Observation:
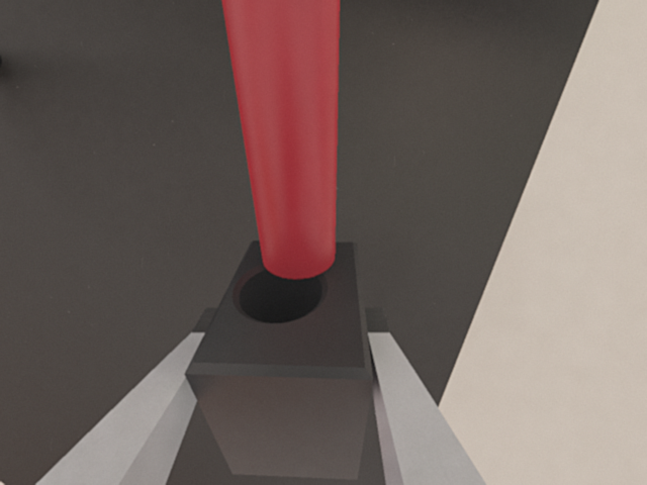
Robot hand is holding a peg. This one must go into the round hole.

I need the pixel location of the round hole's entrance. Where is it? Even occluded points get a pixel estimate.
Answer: [281, 287]
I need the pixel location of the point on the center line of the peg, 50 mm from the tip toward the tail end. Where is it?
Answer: [291, 137]
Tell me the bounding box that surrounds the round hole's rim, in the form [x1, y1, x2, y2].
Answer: [238, 262, 322, 319]
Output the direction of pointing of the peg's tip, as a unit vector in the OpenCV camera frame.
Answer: [0.00, 0.85, 0.53]
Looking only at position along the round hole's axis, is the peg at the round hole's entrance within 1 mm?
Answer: yes
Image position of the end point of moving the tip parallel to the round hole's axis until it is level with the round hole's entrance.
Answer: [299, 259]
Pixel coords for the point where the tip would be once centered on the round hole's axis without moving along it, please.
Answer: [281, 286]
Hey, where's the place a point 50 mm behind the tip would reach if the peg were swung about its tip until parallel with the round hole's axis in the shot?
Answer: [291, 137]
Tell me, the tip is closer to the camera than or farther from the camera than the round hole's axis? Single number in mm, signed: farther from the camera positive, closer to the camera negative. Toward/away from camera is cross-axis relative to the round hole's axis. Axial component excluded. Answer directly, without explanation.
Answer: +16.4
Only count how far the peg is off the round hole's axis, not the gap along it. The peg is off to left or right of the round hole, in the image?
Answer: Right
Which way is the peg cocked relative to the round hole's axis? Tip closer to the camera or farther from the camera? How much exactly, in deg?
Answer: 0.0 degrees
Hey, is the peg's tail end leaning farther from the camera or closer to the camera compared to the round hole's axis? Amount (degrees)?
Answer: 0.0 degrees
